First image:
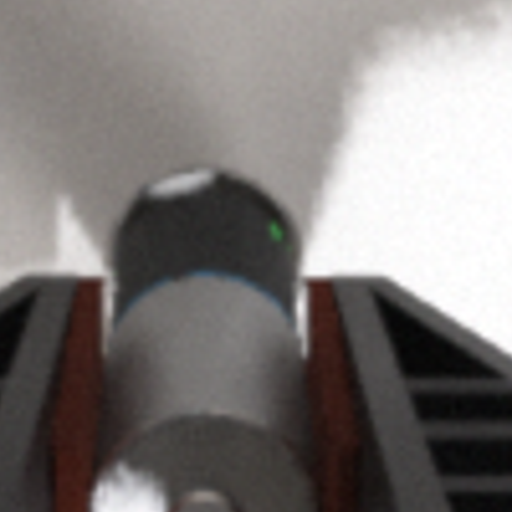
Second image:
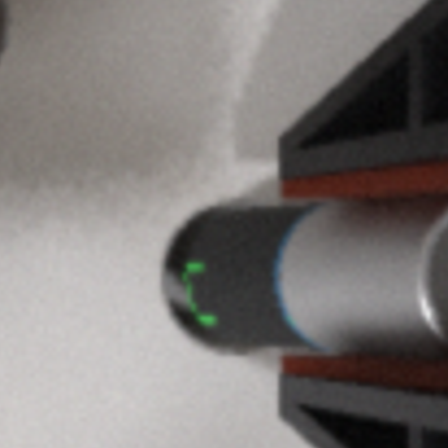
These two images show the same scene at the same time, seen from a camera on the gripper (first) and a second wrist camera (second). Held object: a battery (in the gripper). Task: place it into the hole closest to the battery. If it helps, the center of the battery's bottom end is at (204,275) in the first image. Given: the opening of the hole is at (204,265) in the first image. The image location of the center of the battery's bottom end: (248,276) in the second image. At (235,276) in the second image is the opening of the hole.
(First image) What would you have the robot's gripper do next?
It's lined up and straight, so guide it straight in.
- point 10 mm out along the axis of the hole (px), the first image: (204,308)
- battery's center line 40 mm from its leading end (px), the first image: (204,494)
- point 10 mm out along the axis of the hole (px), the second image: (280,276)
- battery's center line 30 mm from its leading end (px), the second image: (406,276)
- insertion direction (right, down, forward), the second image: [-0.40, 0.00, 0.92]
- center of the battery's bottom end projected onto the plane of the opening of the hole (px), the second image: (236,276)
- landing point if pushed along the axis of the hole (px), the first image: (204,263)
